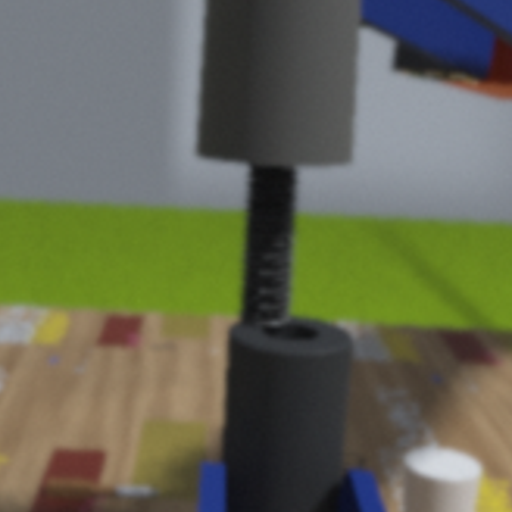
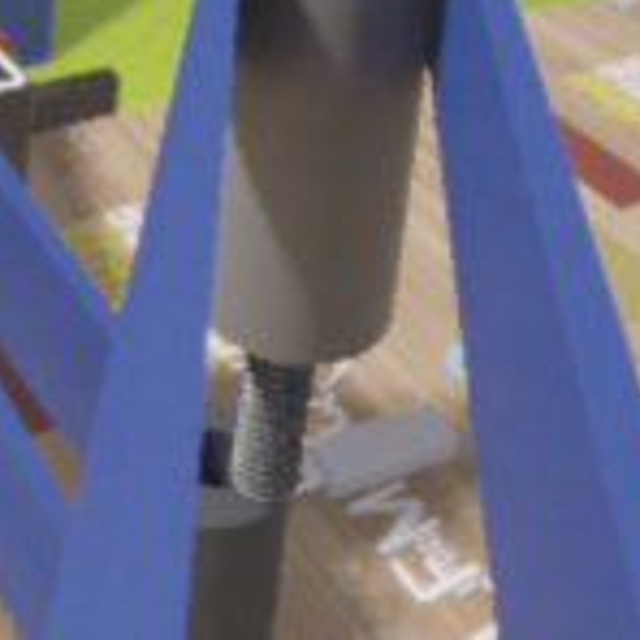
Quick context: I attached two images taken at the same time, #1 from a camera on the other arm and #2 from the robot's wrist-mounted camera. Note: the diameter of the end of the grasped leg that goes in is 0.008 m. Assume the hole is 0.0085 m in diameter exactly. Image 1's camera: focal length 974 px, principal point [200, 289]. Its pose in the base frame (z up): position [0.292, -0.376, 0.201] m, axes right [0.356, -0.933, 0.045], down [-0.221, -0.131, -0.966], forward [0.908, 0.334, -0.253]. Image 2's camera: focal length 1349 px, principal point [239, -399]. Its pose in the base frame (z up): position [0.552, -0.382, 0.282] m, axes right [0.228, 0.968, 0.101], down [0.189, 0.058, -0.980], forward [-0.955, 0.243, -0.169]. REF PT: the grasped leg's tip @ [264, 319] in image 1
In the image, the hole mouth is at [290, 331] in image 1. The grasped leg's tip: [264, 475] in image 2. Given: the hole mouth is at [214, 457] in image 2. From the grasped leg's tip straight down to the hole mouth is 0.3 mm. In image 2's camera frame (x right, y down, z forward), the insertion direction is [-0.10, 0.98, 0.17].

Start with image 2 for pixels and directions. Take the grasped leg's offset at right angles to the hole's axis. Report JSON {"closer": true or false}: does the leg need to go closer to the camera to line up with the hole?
{"closer": false}
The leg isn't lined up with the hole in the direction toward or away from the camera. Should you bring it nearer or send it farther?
Farther
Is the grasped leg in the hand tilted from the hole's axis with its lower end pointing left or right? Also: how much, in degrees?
left, 1°
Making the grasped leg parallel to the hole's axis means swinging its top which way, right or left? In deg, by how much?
left, 1°
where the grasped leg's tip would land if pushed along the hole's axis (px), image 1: [264, 321]
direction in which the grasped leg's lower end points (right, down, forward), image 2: [-0.12, 0.97, 0.19]
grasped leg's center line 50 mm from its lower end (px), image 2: [323, 72]
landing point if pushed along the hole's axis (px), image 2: [264, 477]
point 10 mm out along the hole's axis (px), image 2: [223, 380]
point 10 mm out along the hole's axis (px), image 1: [295, 264]
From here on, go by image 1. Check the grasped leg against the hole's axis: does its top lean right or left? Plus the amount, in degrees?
0°
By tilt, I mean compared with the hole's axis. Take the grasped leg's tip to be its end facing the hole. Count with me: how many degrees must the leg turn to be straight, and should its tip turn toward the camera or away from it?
2 degrees, away from the camera.
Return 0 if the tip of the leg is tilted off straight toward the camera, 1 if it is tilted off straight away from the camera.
0
